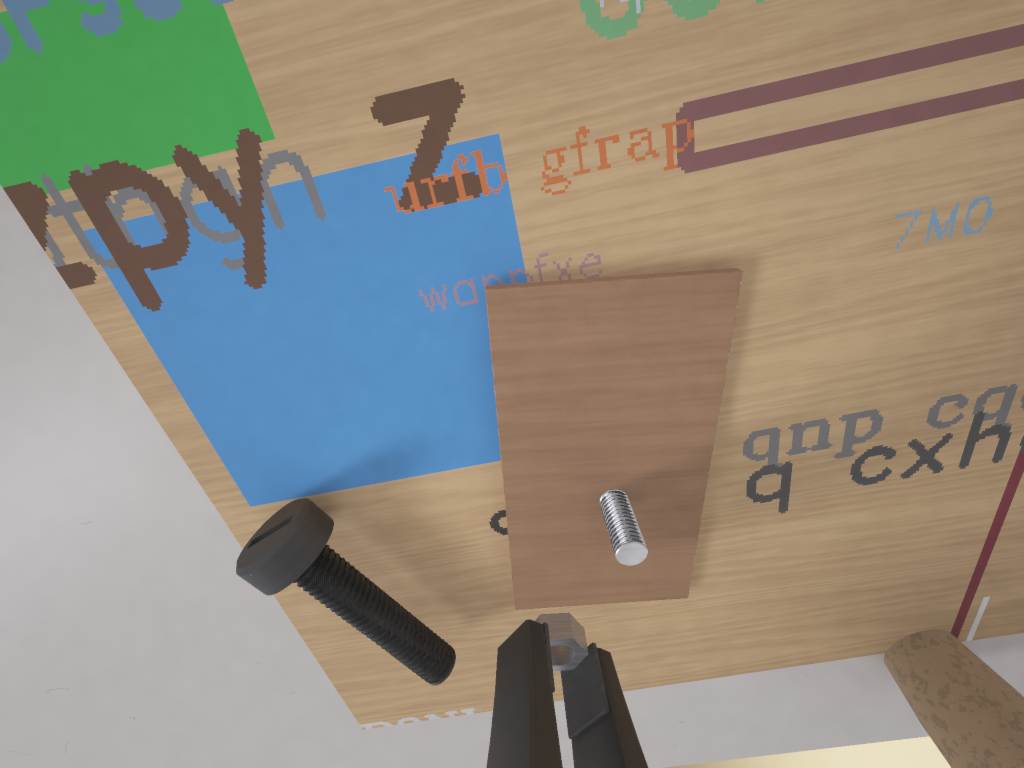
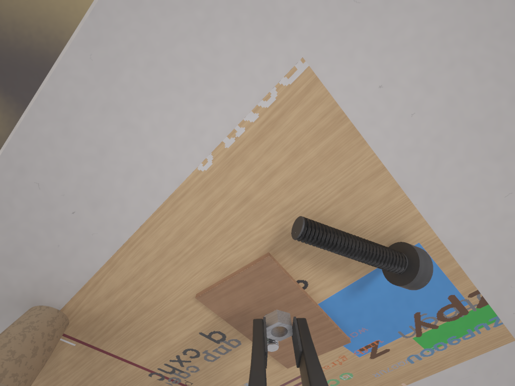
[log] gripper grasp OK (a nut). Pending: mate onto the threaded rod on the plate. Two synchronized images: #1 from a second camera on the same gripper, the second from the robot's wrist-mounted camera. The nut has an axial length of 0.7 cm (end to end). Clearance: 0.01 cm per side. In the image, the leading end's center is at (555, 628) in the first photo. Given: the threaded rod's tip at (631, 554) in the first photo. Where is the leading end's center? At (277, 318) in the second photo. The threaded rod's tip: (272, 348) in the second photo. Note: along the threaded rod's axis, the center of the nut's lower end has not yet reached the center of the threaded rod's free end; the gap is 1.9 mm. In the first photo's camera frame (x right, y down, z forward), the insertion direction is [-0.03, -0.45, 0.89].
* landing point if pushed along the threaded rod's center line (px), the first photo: (554, 621)

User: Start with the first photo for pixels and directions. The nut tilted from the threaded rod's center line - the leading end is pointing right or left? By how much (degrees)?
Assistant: right, 1°
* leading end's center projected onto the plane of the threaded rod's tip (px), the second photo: (277, 315)
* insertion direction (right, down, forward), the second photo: [-0.03, -0.45, 0.89]
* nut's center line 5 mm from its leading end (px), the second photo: (278, 328)
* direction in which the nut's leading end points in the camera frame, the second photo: [-0.03, -0.43, 0.90]

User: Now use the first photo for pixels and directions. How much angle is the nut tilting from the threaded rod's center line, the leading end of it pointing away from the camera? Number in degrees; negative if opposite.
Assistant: -1

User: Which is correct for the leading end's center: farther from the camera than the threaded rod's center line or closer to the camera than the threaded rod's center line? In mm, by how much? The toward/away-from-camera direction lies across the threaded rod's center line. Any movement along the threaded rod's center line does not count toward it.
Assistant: farther, 19.2 mm

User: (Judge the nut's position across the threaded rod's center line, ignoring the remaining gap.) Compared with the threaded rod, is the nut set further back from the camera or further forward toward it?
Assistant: Further back
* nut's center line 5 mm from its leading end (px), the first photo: (557, 648)
